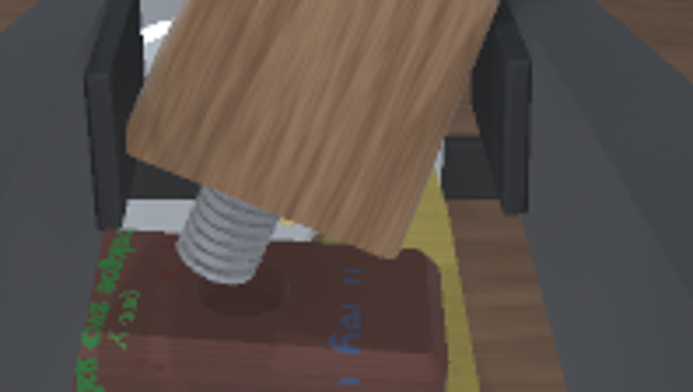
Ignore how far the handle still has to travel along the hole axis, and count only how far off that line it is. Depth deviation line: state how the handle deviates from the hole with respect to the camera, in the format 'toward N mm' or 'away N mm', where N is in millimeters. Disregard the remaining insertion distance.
away 2 mm

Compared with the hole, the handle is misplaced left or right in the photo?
Left

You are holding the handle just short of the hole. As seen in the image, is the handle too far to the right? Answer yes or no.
No

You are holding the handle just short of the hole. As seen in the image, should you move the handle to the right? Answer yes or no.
Yes

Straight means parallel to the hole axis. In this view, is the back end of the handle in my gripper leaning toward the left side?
No

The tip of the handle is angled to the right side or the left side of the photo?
It is angled to the left side.

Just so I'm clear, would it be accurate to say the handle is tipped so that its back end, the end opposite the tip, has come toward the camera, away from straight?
No

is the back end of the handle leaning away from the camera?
yes

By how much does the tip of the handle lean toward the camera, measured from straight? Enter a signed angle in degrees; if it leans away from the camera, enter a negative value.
3°
